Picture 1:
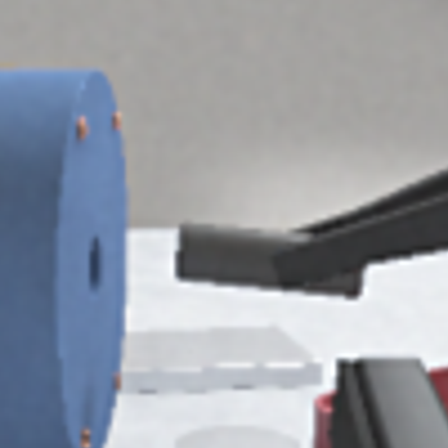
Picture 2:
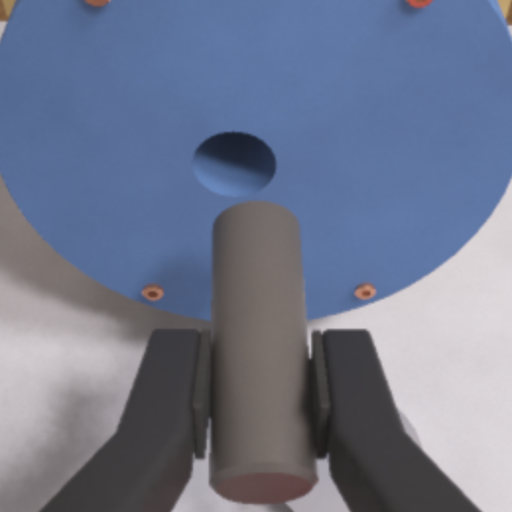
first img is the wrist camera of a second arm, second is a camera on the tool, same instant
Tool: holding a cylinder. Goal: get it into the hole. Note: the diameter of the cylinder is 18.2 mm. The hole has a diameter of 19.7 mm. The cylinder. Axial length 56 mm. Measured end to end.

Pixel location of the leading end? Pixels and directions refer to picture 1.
[177, 251]
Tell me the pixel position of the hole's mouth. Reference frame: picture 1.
[95, 268]
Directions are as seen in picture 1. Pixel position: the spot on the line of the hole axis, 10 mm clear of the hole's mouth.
[128, 268]
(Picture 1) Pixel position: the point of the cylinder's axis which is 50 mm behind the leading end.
[342, 268]
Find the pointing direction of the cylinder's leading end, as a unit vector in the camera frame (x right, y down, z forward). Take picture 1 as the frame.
[-0.99, -0.10, 0.08]
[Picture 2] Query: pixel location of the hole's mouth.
[234, 165]
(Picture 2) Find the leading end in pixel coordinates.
[256, 226]
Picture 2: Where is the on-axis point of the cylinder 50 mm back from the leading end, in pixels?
[263, 453]
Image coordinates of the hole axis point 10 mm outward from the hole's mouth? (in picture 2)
[233, 195]
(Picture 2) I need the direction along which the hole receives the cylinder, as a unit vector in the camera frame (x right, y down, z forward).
[-0.02, -0.79, 0.61]
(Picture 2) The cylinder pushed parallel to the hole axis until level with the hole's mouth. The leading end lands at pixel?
[255, 149]
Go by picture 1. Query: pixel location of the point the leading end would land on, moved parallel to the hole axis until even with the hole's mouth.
[98, 250]
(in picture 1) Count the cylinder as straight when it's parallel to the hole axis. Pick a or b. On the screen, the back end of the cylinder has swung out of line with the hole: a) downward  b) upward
a
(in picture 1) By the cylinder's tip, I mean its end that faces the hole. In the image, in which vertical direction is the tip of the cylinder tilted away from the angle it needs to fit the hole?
Up
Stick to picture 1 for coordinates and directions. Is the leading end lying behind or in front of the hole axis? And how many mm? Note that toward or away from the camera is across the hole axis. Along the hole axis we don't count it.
Behind, 4.1 mm
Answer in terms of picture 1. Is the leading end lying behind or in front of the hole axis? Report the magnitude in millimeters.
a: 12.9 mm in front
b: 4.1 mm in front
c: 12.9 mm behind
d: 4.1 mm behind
d
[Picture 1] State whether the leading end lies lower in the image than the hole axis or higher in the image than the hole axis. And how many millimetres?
Higher, 5.4 mm
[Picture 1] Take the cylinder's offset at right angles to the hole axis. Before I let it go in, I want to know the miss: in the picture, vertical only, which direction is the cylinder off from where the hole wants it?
Up
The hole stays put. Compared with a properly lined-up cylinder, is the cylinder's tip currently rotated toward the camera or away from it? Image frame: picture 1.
The tip is rotated 2° toward the camera.
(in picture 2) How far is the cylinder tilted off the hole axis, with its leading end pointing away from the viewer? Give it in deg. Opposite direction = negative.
-4
